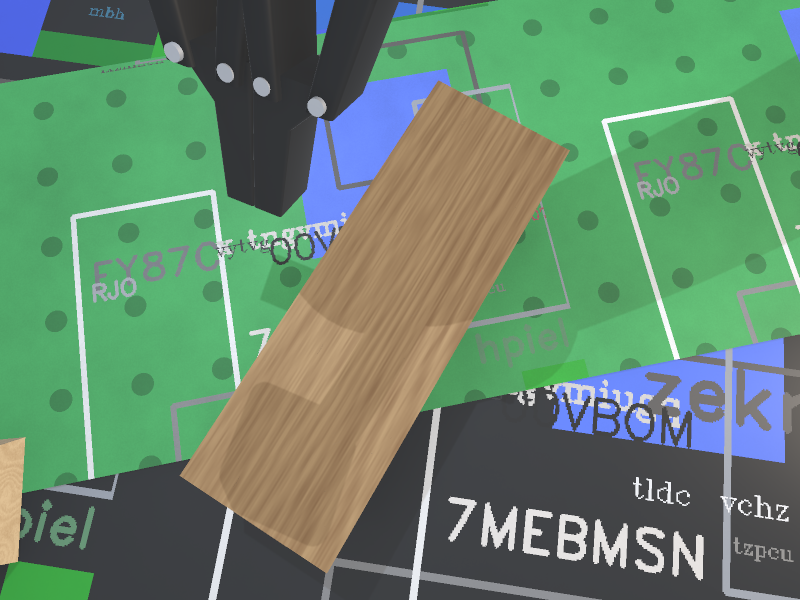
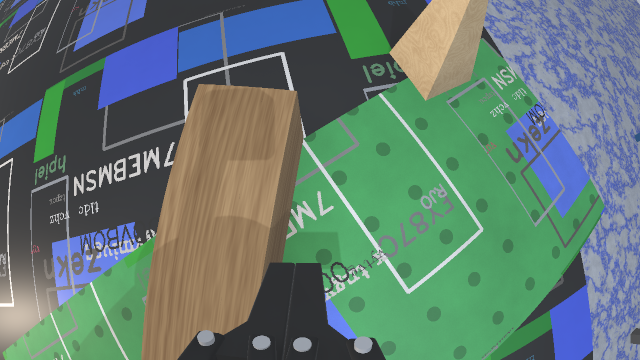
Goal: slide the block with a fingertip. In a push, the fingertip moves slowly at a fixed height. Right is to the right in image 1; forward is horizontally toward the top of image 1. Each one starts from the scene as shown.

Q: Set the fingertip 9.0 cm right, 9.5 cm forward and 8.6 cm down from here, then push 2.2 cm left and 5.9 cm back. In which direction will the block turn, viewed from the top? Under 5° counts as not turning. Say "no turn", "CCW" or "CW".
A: no turn

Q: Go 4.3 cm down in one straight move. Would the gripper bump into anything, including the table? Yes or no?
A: No

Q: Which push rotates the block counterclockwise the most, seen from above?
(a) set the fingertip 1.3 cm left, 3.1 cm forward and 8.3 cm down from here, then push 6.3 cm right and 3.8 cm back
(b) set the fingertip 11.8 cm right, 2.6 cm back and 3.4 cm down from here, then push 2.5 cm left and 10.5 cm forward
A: (b)

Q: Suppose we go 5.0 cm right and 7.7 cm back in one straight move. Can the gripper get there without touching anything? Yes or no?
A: Yes
